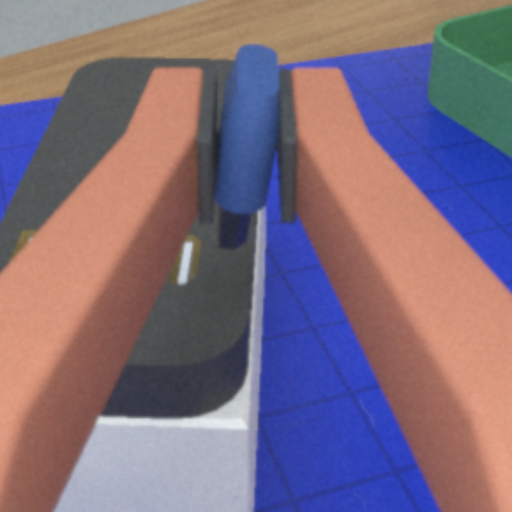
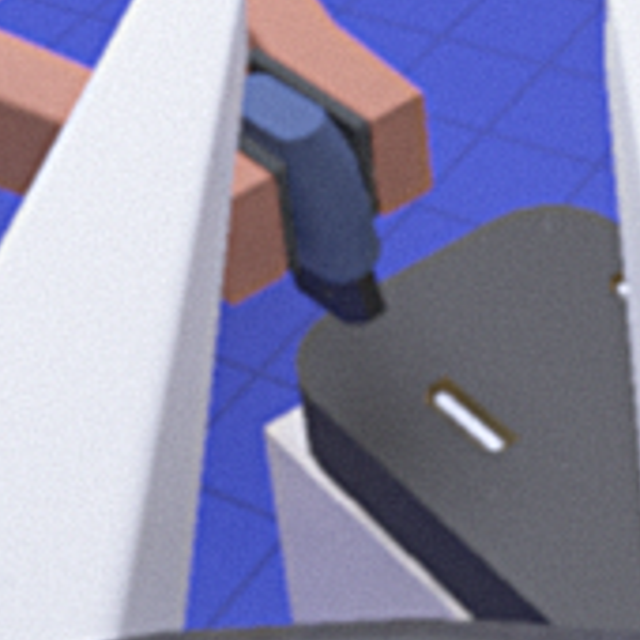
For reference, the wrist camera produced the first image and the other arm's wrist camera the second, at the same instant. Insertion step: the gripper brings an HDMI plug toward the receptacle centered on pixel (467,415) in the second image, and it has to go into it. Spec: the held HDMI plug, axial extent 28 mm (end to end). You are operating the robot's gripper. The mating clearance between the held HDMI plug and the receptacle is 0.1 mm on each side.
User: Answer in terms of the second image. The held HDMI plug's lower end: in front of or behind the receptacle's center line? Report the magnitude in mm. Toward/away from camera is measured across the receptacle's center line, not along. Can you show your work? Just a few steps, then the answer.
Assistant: The second image: tip at [336, 297], receptacle at [467, 415]
The first image: tip at [232, 221], receptacle at [185, 258]
Let g be the gap along the axis, d the offset away from the second image's camera, and s the offset to the right in the second image
s ≈ -13.6 mm
In the second image it looks 14.4 mm out along the axis: 0.74 g + 0.67 d + 0.02 s = 14.4
In the first image it looks 5.3 mm out along the axis: 0.79 g - 0.47 d + 0.39 s = 5.3
Solving: g = 16.0 mm, d = 4.3 mm
Final answer: Behind, 4.3 mm

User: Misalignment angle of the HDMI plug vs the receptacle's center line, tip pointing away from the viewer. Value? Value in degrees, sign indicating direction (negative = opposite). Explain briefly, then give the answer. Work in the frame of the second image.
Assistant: If it were straight, the HDMI plug would be seen about 51° from end-on
It's seen about 50° from end-on
Its rear end leans 51 - 50 = 1° toward the viewer, so its tip points away from the viewer
Final answer: 1

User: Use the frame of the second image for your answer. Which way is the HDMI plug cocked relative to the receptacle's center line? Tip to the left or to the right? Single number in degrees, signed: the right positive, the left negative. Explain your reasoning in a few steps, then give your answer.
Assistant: Tip at [336, 297]
20 mm back along its center line: [292, 162]
If it were straight, that would be at [317, 154]
The difference has a component of 26.4 px to the left
At about 9.04 px/mm, that's 26.4 / 9.04 = 2.9 mm
Its rear end leans asin(2.9 / 20) = 8° that way, so its tip points to the right
Final answer: 8

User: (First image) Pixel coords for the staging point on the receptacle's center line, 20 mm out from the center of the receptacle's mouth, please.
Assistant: [181, 163]

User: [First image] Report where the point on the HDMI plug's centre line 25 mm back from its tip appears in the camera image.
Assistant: [255, 86]

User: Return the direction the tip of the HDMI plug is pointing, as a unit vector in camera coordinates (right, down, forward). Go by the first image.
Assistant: [-0.14, 0.84, 0.53]

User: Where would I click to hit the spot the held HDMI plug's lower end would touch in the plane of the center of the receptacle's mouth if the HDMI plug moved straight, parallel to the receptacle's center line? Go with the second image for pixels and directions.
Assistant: [349, 405]

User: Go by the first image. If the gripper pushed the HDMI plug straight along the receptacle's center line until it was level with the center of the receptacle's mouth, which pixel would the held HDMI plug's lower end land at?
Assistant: [233, 299]
